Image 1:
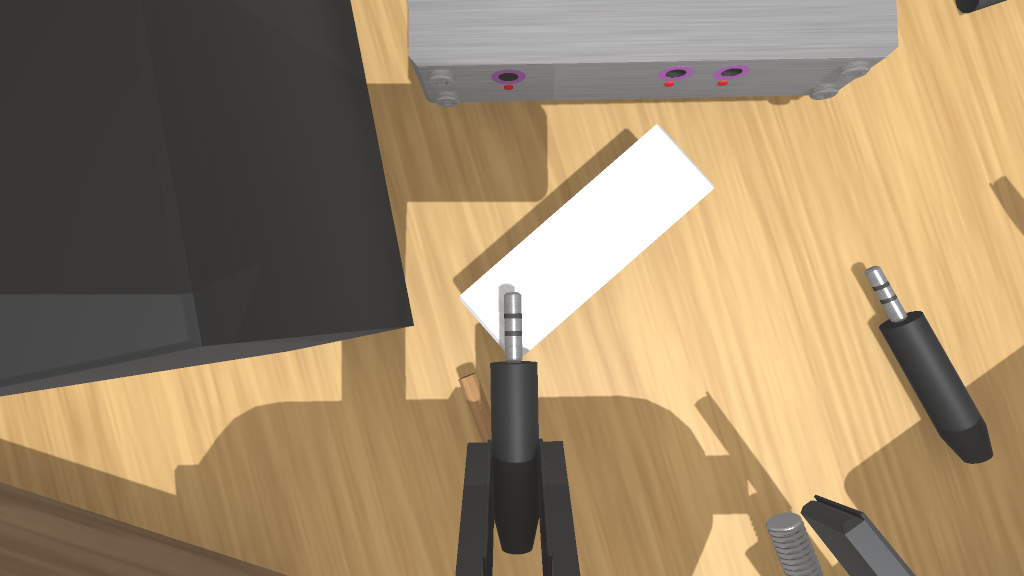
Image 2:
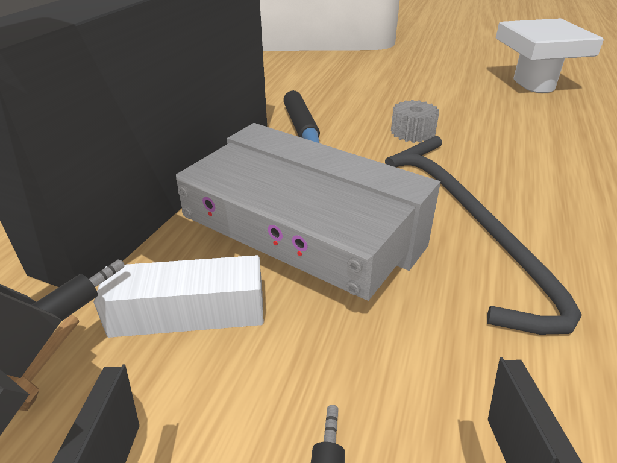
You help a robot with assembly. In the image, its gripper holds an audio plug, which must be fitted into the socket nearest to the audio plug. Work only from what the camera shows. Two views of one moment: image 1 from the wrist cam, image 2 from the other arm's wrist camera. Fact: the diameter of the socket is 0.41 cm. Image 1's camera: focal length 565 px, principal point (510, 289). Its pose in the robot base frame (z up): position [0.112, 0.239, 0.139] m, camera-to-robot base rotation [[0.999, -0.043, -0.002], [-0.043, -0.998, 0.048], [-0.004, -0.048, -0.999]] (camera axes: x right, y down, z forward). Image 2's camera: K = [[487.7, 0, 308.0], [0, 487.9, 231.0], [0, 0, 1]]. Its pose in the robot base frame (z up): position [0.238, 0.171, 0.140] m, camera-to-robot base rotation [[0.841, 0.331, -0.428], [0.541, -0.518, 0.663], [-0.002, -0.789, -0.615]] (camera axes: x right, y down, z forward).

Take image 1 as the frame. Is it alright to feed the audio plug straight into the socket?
Yes. It's lined up and straight, so push it straight in.
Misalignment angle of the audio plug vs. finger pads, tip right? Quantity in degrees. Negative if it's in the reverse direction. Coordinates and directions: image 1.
0
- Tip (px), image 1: (512, 292)
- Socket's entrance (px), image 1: (508, 76)
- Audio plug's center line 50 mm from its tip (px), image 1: (517, 547)
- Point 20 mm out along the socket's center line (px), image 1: (510, 173)
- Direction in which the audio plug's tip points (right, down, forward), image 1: [-0.02, -1.00, 0.06]
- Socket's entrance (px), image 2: (208, 204)
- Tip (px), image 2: (122, 262)
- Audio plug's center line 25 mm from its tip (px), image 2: (58, 305)
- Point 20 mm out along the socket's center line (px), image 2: (173, 228)
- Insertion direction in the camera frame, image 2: [0.56, -0.51, 0.65]
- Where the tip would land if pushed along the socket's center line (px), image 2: (208, 203)
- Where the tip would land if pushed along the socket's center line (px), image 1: (508, 76)
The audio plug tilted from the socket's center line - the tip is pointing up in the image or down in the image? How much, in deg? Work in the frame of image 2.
Down, 1 degree
